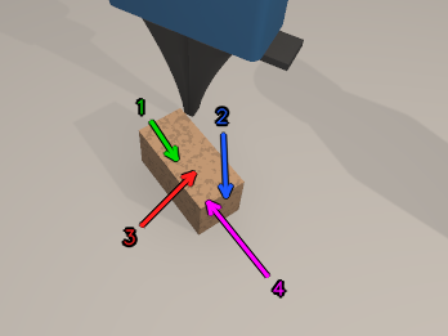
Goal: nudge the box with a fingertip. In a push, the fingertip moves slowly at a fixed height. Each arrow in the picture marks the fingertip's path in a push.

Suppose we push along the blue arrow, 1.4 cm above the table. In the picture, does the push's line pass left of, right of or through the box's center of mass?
Right of it

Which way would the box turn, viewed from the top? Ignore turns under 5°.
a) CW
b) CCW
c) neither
a
